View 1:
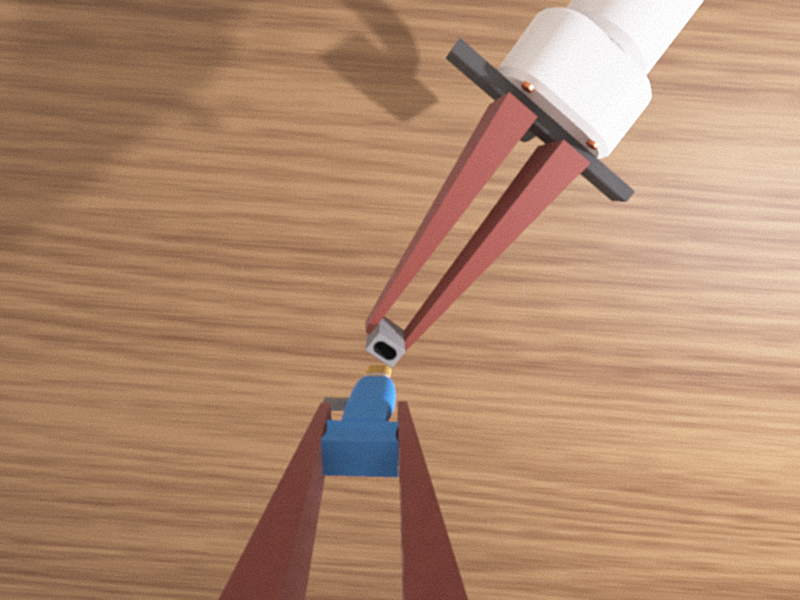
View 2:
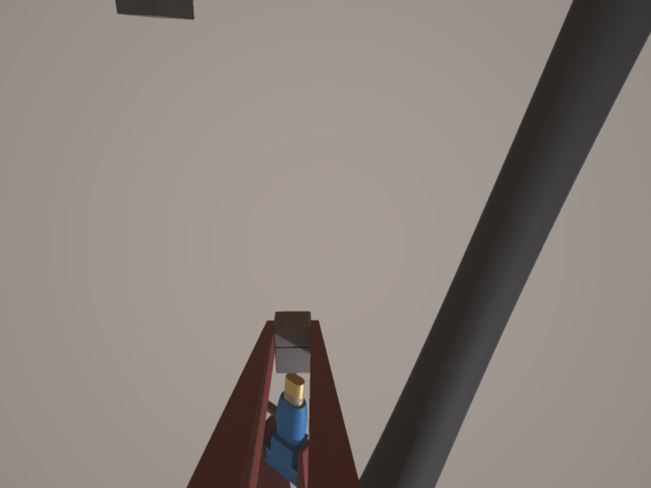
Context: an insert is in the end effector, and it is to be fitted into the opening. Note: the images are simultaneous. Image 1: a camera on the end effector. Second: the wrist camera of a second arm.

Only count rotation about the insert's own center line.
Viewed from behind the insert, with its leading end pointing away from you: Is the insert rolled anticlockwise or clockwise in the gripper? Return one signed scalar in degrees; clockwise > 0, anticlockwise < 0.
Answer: 0
